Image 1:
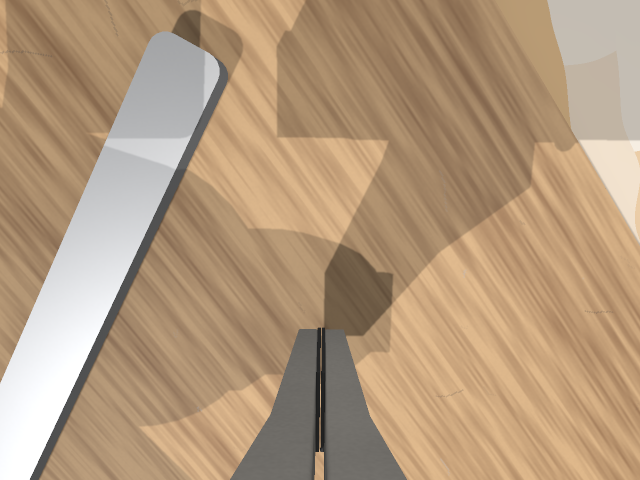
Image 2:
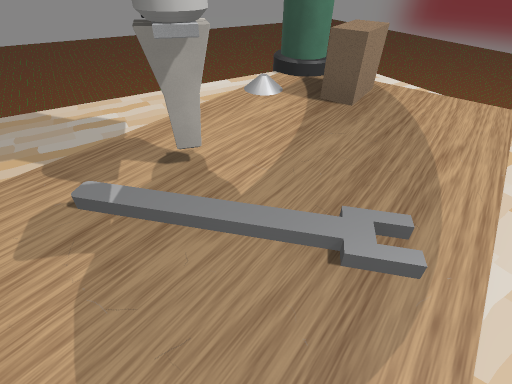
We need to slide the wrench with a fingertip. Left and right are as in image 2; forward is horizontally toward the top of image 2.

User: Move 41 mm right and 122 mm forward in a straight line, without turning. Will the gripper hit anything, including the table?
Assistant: No
